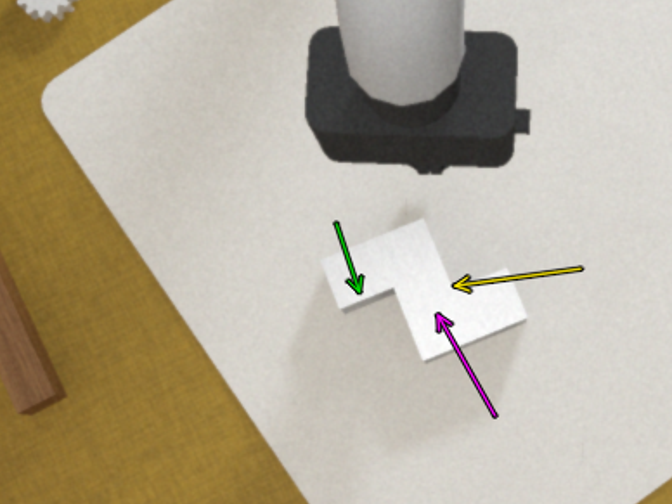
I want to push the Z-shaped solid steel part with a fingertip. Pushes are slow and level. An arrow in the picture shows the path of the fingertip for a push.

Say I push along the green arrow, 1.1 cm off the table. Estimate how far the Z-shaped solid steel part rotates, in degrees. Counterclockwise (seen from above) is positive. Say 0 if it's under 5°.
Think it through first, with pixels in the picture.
The push goes from (336, 223) to (359, 291).
In the picture, it goes mostly down.
The center of mass is at (424, 291).
The push's line passes left of the center of mass.
Pushing down, left of the center of mass, turns it counterclockwise.
Answer: 20
